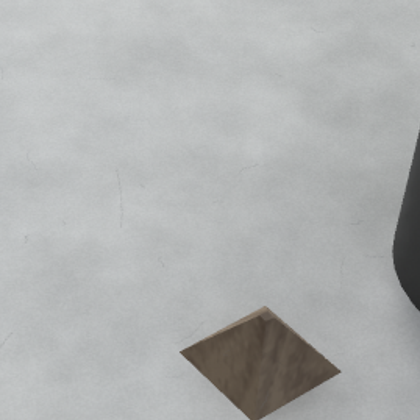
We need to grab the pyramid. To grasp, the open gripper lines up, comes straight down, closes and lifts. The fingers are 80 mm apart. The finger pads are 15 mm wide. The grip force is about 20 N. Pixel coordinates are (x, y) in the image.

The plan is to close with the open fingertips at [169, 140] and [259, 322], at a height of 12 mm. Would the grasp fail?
Yes.
